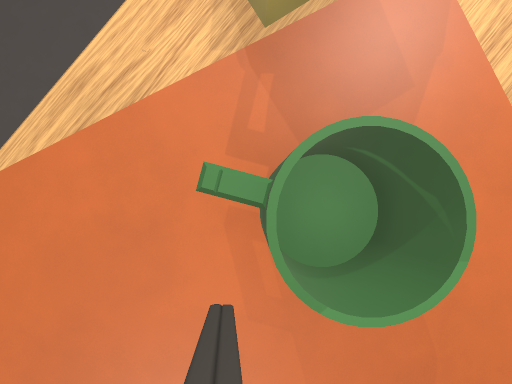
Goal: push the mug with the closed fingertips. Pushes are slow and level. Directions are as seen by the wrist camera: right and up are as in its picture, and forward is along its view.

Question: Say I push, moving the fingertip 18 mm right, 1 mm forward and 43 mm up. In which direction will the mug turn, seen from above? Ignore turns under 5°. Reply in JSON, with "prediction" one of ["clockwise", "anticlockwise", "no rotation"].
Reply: {"prediction": "clockwise"}

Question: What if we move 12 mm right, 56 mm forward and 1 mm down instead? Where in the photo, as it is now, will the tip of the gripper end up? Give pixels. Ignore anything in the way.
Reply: (254, 280)

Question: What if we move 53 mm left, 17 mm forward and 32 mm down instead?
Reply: (103, 374)

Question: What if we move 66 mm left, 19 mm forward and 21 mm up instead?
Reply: (75, 252)

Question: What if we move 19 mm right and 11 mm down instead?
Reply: (271, 343)
